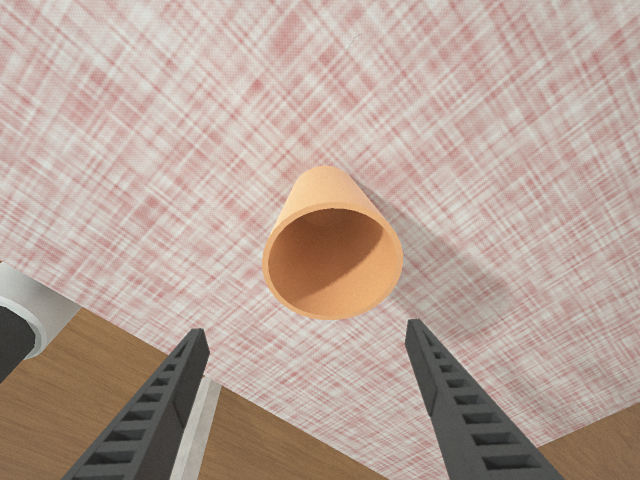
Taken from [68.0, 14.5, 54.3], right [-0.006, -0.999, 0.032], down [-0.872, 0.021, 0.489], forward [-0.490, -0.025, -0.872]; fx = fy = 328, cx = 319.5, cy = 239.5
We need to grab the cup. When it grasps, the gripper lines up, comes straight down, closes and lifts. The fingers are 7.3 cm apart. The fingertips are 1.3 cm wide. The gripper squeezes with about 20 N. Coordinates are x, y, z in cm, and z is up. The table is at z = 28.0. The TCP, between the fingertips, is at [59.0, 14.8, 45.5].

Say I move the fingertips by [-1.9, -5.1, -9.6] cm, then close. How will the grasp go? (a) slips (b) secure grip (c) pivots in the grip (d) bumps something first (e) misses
b

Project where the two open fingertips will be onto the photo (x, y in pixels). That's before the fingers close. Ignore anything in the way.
[329, 247] and [441, 243]

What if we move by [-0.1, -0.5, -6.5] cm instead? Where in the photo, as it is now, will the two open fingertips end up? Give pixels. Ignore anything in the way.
[249, 249] and [383, 244]

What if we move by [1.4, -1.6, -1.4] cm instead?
[252, 286] and [441, 278]
